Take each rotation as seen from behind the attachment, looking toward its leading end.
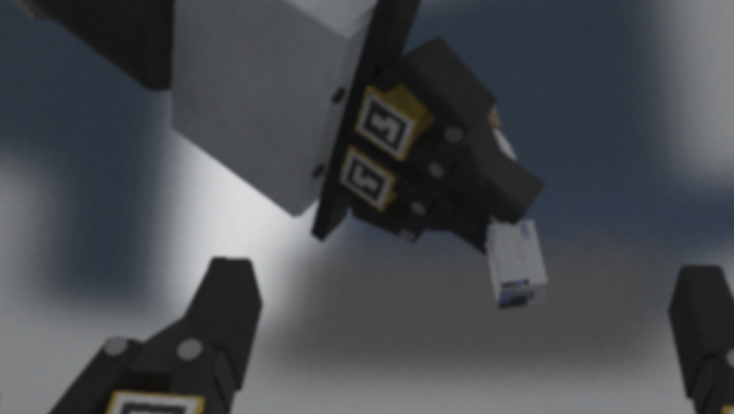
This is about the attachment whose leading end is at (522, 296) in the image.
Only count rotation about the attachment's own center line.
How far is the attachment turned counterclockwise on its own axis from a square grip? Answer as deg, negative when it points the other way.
-17
